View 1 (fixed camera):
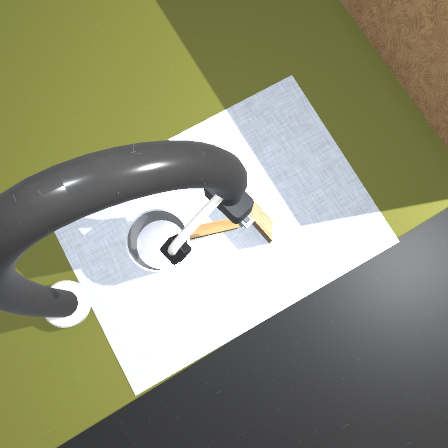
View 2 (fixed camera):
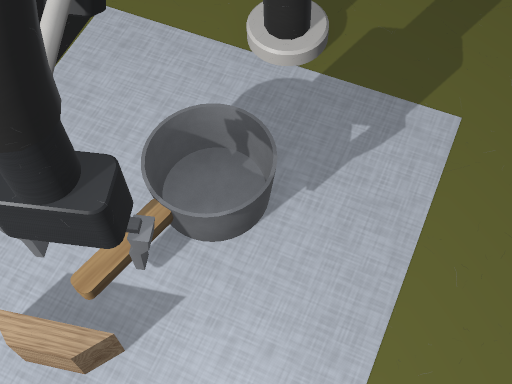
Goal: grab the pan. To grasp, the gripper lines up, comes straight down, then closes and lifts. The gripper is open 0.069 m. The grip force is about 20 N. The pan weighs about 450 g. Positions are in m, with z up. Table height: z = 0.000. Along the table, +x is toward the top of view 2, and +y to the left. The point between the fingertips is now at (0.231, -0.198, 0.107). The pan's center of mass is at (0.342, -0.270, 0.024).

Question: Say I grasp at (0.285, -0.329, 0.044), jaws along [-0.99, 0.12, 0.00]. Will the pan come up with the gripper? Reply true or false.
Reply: false
